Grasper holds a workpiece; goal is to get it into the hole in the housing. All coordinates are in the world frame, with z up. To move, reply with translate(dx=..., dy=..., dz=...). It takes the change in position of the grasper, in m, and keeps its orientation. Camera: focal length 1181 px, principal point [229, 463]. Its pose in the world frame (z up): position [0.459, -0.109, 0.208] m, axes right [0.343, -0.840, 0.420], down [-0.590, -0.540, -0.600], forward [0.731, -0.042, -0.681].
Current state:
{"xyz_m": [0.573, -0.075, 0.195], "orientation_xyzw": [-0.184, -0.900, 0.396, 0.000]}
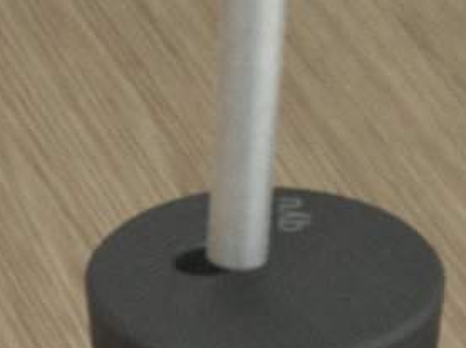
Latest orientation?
[-0.184, -0.900, 0.396, 0.000]

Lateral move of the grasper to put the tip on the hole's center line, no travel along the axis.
translate(dx=0.004, dy=0.005, dz=-0.002)
